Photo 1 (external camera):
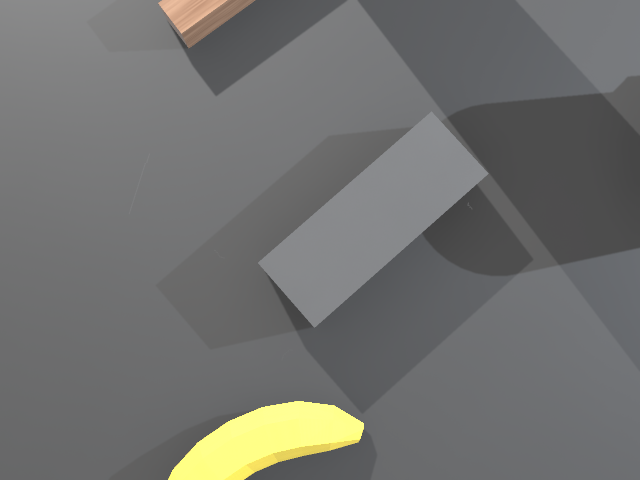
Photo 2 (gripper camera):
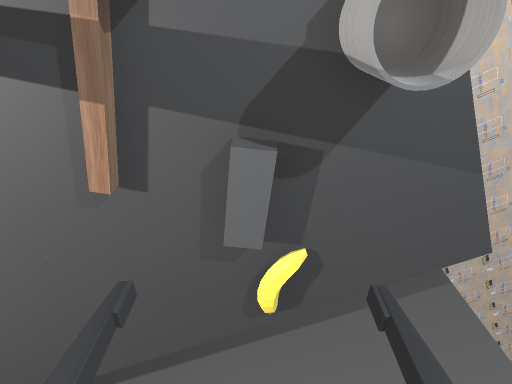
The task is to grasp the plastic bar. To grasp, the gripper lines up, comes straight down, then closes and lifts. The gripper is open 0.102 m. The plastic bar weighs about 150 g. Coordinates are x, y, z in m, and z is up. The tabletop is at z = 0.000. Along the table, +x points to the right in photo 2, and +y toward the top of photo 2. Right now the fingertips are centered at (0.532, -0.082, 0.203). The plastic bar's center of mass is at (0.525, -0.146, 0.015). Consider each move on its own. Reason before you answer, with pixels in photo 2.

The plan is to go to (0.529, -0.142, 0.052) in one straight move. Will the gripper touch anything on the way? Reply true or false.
Path of the gripper's tip: (252, 289) to (251, 212)
Height above the table: 0.203 m to 0.052 m
Nothing is in the way.
Answer: false

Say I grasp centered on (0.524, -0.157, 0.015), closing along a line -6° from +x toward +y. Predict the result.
Open fingertips: (201, 200) and (292, 208)
Their height above the table: 0.015 m
Way in: clear.
The fingers overlap it by 0.014 m from their tips.
Width at the pads: 0.044 m
Once gripped, the pads press on it head-on.
Weight: about 150 g
Center of mass: (248, 196), 0.010 m horizontally from the middle of where it's gripped
The pads can hold that.
Answer: It's held firmly, and lifts cleanly.

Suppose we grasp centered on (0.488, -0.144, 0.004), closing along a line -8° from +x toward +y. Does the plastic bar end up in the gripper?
Open fingertips: (170, 184) and (260, 194)
Their height above the table: 0.004 m
Way in: a finger hits the plastic bar at (260, 209).
Answer: No.
